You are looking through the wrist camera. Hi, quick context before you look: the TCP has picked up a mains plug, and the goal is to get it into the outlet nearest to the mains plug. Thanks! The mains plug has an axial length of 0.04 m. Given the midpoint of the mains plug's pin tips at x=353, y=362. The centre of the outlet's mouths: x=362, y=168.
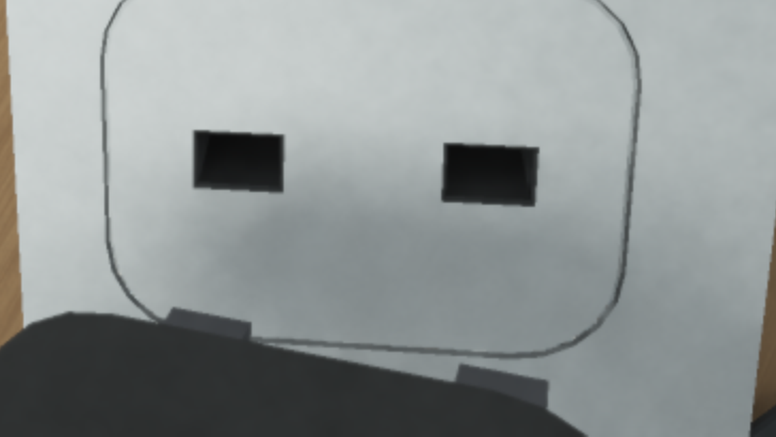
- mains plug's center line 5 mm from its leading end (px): x=337, y=403
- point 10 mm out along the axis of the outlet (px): x=360, y=232
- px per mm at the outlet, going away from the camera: 10.1
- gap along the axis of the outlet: 20.6 mm
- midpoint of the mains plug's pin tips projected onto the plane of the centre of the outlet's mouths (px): x=359, y=210

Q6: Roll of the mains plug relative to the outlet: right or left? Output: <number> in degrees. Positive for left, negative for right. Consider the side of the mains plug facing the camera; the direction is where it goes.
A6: 0.0

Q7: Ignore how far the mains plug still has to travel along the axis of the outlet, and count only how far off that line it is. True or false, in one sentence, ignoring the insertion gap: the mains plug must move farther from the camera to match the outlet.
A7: False, it must not move farther from the camera.

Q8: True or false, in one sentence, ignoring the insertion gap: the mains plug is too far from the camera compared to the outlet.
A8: True, it is too far from the camera.

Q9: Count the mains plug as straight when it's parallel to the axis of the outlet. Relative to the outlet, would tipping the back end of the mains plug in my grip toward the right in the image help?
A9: Yes

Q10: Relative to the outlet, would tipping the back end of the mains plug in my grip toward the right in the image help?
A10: Yes

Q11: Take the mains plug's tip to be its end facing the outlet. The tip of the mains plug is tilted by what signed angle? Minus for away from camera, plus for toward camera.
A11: -3.3°

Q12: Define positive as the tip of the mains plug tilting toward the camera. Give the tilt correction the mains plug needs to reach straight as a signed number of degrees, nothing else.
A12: 3.3
